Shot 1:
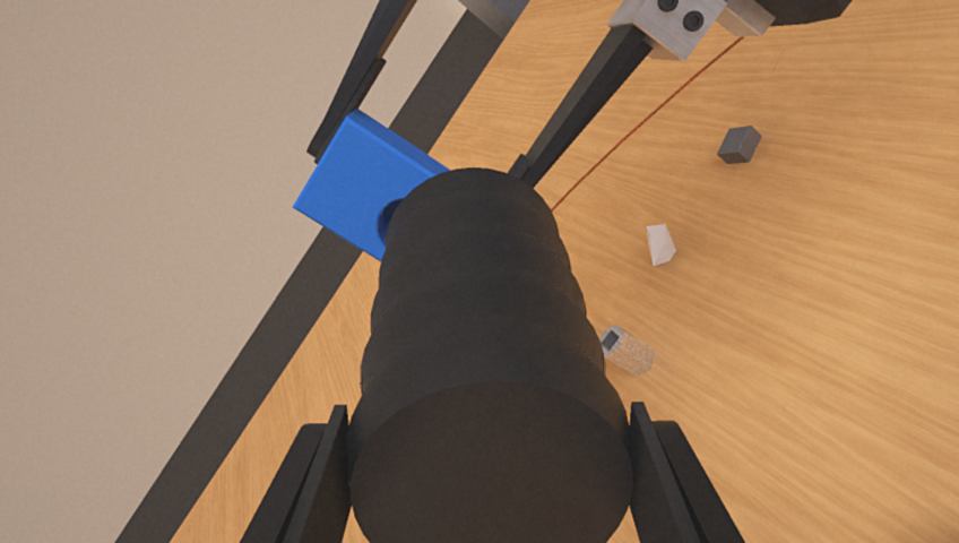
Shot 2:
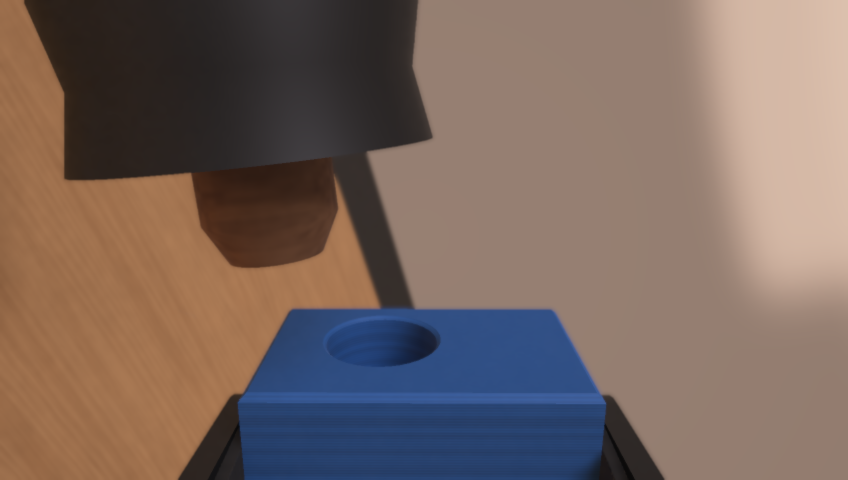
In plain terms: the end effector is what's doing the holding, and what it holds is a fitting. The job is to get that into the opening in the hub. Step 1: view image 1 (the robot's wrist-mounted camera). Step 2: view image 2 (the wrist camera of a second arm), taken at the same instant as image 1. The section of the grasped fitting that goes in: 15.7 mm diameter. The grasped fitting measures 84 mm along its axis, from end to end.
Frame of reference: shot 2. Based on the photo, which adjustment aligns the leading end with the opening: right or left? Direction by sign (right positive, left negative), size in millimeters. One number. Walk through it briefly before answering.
Leading end at [277, 255], opening at [382, 338]
Gap along the axis ≈ 17.6 mm
Pushed straight in, it lands at [286, 387]
Its miss has a component of 97.2 px left
Scale that way ≈ 7.33 px/mm
Offset = 97.2 / 7.33 = 13.3 mm
Answer: 13.3

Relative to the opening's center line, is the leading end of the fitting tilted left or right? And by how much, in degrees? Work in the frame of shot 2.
Right, 5 degrees

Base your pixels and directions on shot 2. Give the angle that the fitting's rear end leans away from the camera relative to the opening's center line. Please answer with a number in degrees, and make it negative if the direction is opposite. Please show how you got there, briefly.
If it were straight, the fitting would be seen about 73° from end-on
It's seen about 78° from end-on
Its rear end leans 78 - 73 = 5° farther from the camera, so its leading end points closer to the camera
Answer: 5

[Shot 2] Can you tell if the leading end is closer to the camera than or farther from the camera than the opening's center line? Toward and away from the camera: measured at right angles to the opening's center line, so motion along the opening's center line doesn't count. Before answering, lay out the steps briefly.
Shot 2: leading end at [277, 255], opening at [382, 338]
Shot 1: leading end at [471, 229], opening at [407, 229]
Let g be the gap along the axis, d the offset away from shot 2's camera, and s the offset to the right in shot 2
s ≈ -13.3 mm
In shot 2 it looks 10.1 mm out along the axis: 0.9 g + 0.43 d + 0.03 s = 10.1
In shot 1 it looks -4.9 mm out along the axis: 0.33 g + 0.94 d - 0.08 s = -4.9
Solving: g = 17.7 mm, d = -12.5 mm
Answer: Closer
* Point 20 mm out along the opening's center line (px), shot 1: [399, 254]
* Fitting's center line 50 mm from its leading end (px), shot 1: [480, 346]
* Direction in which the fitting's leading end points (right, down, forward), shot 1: [-0.04, -0.46, 0.89]
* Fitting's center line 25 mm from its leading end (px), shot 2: [243, 34]
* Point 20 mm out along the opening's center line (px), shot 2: [379, 208]
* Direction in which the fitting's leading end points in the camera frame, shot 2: [0.10, 0.97, 0.21]
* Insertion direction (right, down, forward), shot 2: [0.00, 0.96, 0.27]
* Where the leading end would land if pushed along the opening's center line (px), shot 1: [472, 209]

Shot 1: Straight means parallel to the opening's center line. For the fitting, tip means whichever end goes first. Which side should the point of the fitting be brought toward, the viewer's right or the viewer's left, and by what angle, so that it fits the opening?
The viewer's right, 4°

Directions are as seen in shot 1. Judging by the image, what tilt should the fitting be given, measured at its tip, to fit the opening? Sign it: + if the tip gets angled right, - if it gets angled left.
4°
